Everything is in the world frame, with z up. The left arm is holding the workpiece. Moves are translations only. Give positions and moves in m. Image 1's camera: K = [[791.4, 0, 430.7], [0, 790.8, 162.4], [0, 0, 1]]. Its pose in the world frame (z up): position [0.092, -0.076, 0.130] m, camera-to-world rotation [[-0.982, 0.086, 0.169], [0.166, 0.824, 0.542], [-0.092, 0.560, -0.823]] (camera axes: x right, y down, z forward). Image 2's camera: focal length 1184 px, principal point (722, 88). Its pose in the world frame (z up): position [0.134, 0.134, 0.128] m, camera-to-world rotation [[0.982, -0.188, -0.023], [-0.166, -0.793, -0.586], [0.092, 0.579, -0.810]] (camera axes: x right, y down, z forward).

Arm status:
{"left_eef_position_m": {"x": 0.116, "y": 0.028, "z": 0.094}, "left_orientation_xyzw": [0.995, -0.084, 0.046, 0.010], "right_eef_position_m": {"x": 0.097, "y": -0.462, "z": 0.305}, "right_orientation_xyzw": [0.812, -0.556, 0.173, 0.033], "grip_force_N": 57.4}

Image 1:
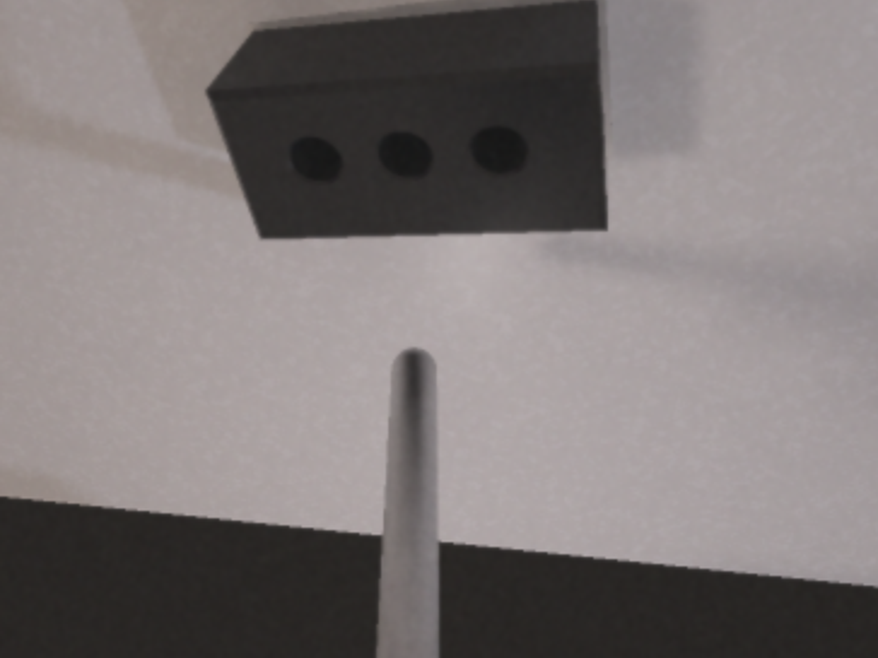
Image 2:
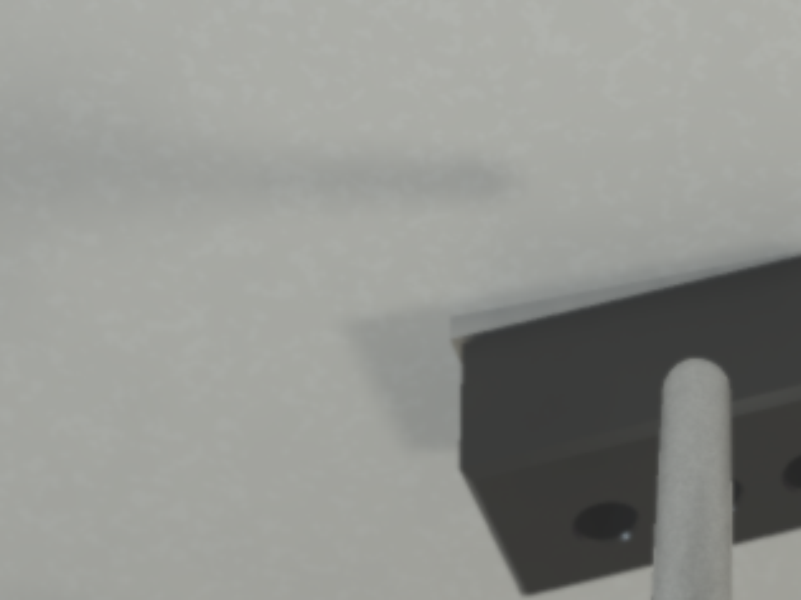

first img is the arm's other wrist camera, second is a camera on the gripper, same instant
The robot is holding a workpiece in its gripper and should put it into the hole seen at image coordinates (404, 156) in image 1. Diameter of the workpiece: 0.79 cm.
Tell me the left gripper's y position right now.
0.028 m
